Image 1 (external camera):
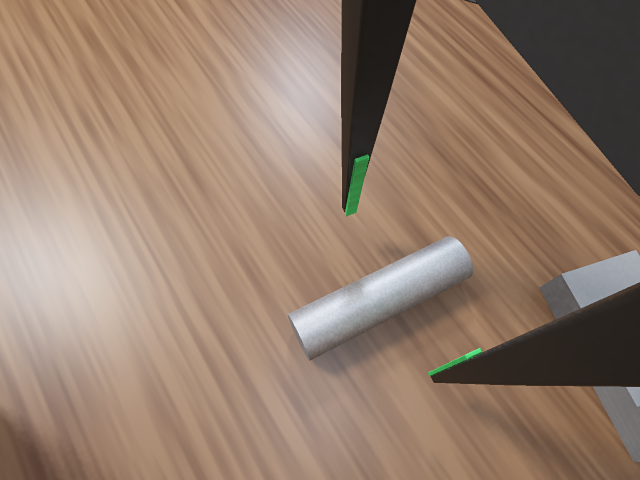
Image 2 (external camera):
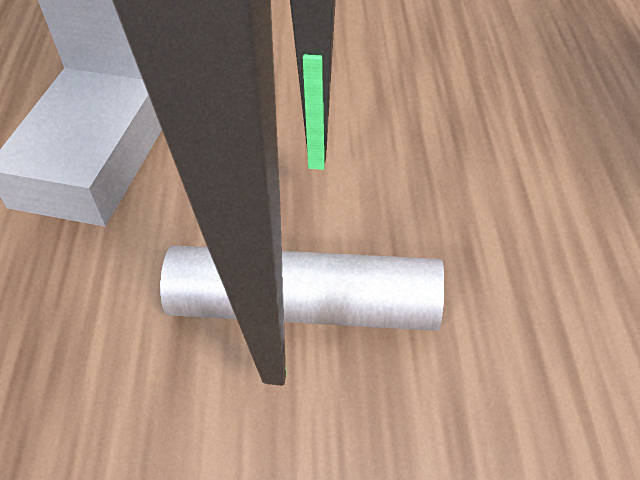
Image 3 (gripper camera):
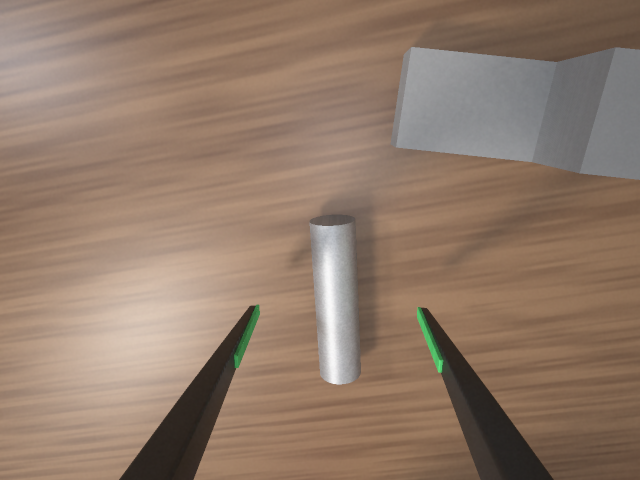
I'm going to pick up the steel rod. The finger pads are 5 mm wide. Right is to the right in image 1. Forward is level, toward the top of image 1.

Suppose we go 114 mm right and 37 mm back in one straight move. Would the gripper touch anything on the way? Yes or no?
Yes
